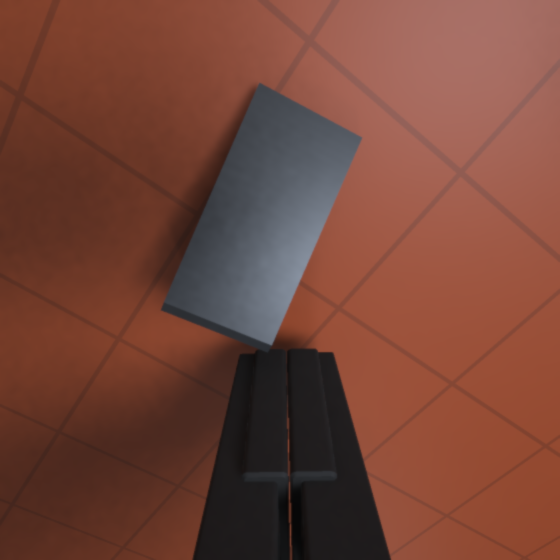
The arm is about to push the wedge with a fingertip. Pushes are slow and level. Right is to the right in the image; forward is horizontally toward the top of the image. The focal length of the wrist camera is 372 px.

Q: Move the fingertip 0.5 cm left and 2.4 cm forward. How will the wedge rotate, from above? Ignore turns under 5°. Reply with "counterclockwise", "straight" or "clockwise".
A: straight
